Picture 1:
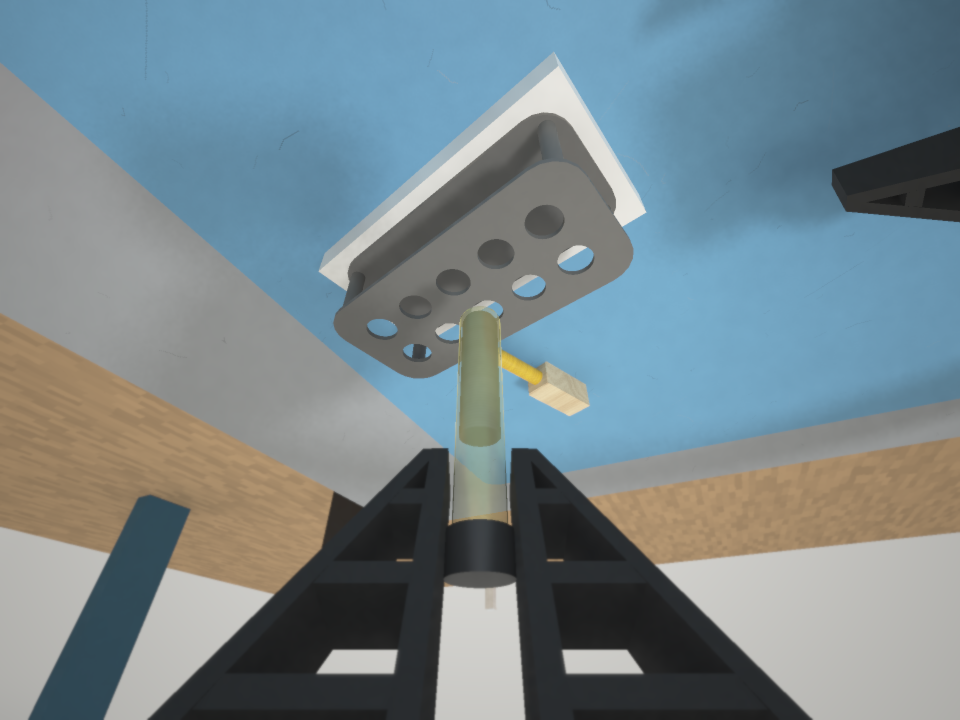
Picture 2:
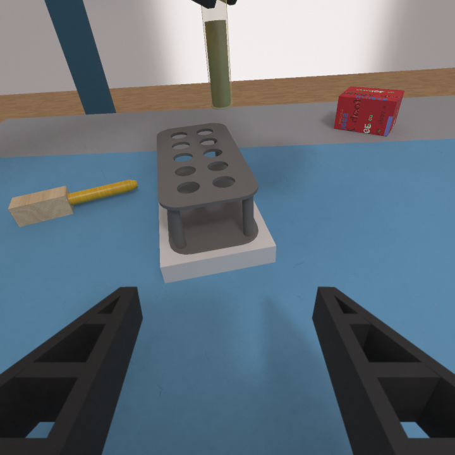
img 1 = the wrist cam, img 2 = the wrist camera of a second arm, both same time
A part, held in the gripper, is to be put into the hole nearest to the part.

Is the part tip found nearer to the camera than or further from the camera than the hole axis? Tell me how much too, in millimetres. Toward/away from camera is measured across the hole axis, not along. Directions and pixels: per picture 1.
Nearer, 2.3 mm
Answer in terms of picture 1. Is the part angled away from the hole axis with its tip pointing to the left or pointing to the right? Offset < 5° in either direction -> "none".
none
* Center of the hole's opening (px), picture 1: [495, 254]
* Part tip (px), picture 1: [479, 319]
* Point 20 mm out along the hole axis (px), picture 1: [497, 306]
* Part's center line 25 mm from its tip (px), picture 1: [479, 411]
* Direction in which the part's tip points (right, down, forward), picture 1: [0.00, -0.78, 0.62]
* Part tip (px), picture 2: [221, 106]
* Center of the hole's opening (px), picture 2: [217, 166]
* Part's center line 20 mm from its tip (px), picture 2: [217, 53]
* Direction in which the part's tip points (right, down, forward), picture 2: [0.07, 0.78, 0.62]
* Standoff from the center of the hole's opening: 26.4 mm
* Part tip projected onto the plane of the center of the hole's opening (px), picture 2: [226, 162]
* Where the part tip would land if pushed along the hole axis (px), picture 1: [479, 247]
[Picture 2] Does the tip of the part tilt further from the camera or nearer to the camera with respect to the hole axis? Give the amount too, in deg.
0°
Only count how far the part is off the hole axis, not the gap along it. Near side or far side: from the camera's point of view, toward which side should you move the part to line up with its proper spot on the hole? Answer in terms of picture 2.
Near side
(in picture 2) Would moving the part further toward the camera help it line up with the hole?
Yes
